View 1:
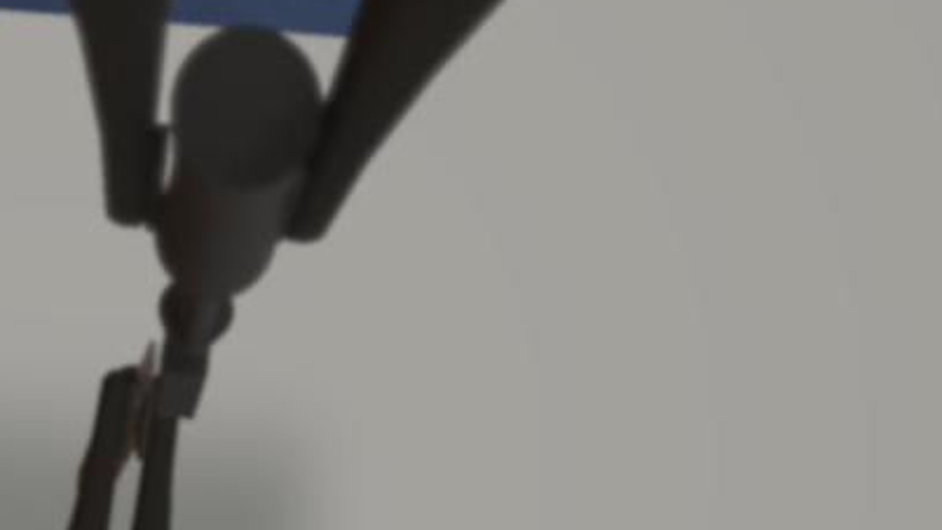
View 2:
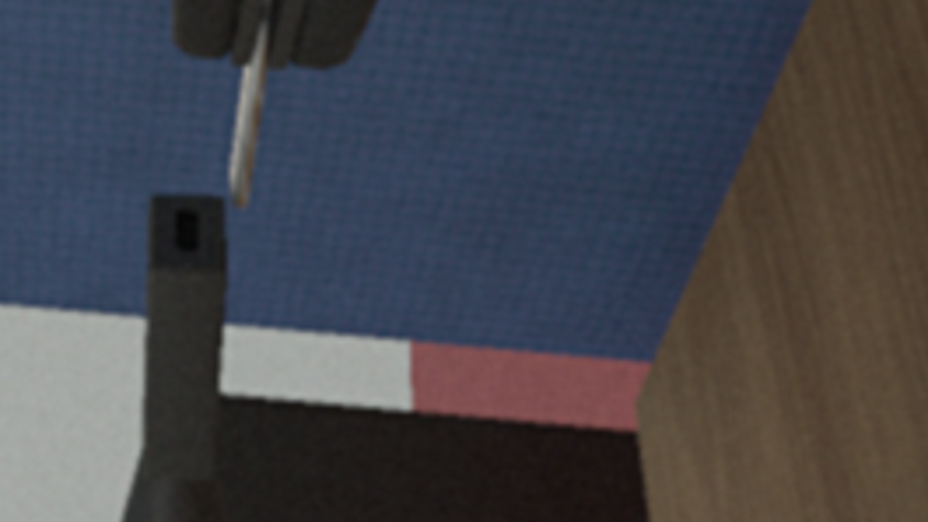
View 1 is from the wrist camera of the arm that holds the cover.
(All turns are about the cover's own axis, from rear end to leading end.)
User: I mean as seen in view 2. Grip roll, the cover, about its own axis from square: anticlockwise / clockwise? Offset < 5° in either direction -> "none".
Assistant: none
